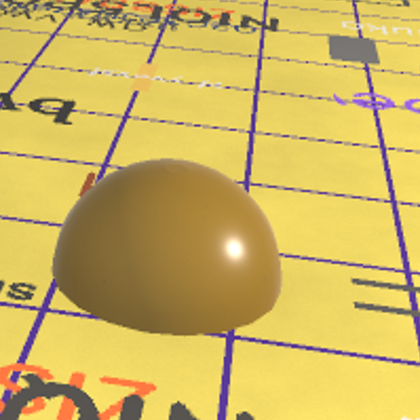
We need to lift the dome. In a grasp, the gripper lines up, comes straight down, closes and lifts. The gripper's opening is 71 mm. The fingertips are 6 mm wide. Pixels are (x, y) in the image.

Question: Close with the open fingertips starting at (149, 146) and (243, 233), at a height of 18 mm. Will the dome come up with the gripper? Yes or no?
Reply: No
